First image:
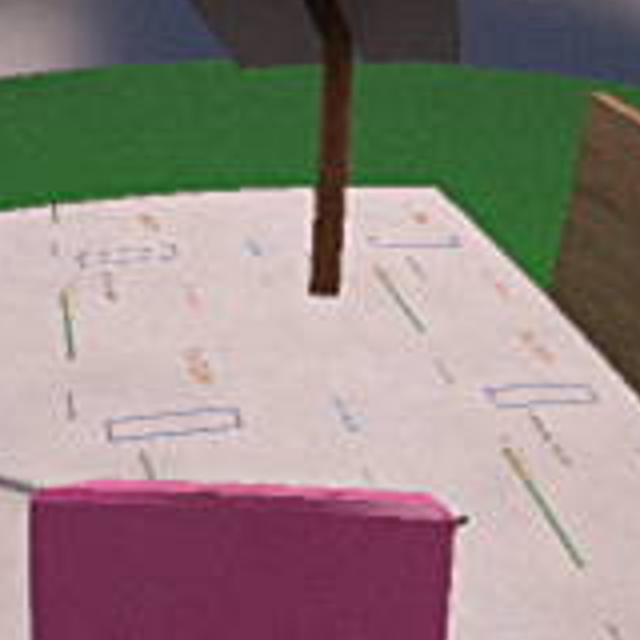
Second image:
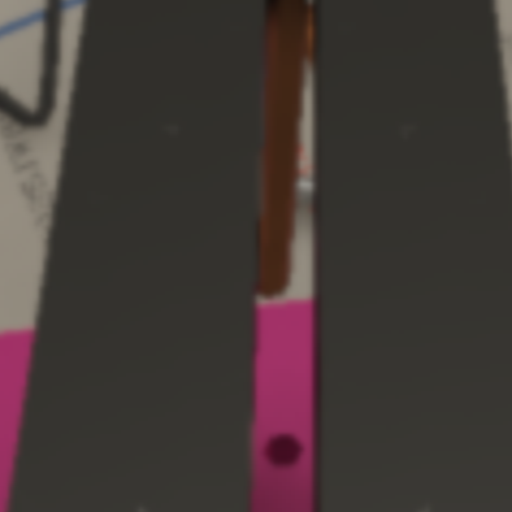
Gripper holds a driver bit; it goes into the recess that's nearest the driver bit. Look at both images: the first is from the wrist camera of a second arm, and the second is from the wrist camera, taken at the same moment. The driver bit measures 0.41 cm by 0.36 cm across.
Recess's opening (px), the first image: [329, 494]
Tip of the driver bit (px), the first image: [324, 295]
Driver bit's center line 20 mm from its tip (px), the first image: [333, 150]
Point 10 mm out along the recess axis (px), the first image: [332, 417]
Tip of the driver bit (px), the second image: [270, 285]
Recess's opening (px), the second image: [283, 450]
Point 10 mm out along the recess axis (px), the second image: [284, 388]
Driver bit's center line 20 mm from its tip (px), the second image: [279, 141]
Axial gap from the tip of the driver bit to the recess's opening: 25.9 mm
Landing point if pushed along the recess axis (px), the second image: [267, 452]
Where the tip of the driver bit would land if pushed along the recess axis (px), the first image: [316, 493]
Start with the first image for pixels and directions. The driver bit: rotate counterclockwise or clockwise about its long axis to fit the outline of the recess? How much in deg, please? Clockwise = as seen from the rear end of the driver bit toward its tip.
Hard to tell from this view: probably between 17° clockwise and 13° counterclockwise. I'd look again from closer, or from another side.
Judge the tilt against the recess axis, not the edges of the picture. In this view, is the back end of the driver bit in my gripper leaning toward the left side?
No
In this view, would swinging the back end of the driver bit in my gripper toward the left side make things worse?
No
